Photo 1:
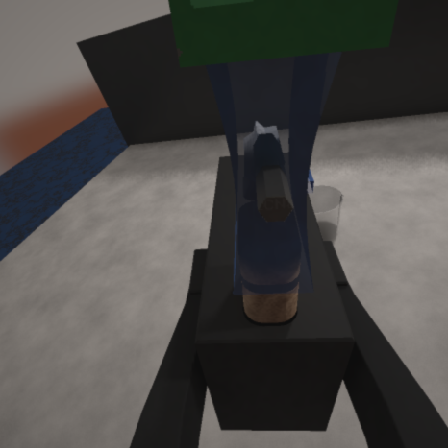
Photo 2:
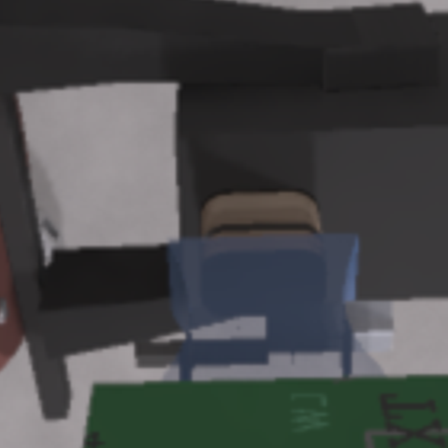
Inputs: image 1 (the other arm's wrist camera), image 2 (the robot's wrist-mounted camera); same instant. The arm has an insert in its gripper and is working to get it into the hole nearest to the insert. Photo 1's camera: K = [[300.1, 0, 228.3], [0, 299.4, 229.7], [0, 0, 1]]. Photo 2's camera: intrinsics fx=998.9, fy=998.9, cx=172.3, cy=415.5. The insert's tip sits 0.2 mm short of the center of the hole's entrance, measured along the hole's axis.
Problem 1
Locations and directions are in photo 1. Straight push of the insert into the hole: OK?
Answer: Yes. It's lined up and straight, so slide it straight in.
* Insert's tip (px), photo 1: (268, 289)
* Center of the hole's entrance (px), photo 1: (268, 289)
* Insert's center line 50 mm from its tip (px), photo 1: (264, 71)
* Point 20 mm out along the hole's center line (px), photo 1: (267, 228)
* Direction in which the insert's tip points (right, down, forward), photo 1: [0.09, 0.77, 0.63]
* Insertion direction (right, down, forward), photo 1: [0.09, 0.77, 0.63]
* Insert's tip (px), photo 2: (258, 223)
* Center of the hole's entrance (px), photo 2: (259, 223)
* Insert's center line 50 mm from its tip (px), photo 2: (271, 398)
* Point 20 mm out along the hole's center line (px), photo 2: (263, 283)
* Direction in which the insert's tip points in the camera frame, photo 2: [0.03, -0.63, 0.77]
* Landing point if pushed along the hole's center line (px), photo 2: (258, 223)
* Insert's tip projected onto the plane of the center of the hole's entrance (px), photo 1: (268, 289)
